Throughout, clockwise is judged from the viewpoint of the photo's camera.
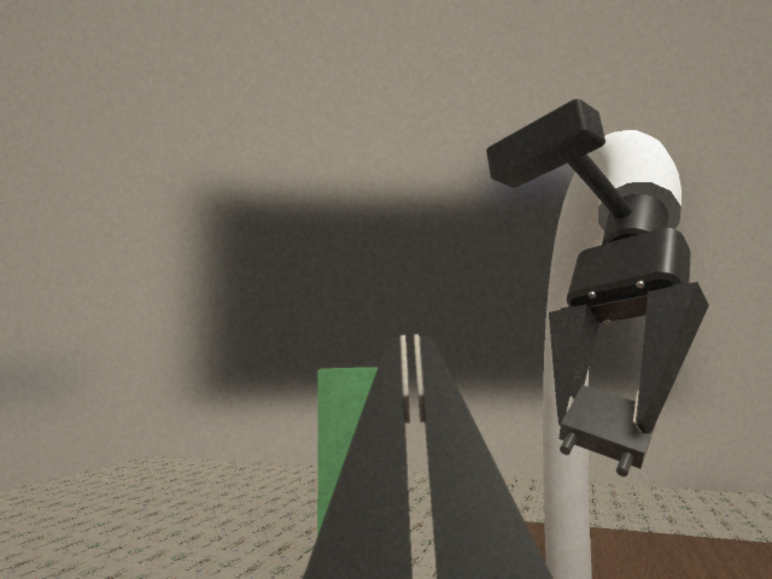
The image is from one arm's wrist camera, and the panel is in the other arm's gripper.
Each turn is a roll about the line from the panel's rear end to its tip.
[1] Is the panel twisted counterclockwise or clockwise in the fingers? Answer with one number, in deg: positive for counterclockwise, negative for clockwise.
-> -28
